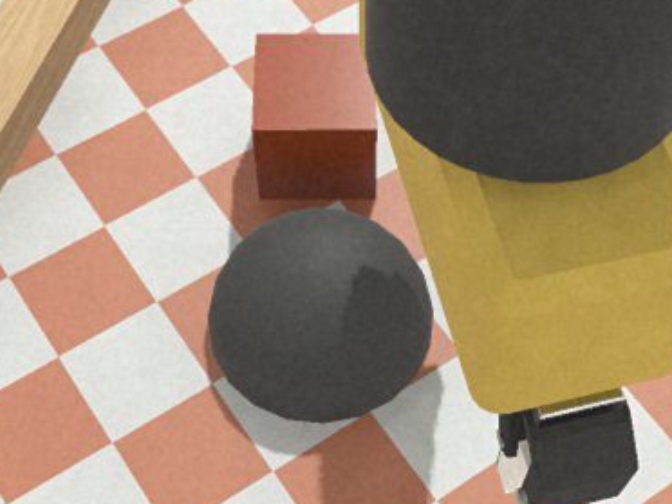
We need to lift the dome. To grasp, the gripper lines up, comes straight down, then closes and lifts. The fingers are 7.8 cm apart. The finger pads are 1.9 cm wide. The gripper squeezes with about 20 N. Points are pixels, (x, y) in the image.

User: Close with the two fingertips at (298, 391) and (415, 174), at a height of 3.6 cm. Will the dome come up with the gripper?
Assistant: No
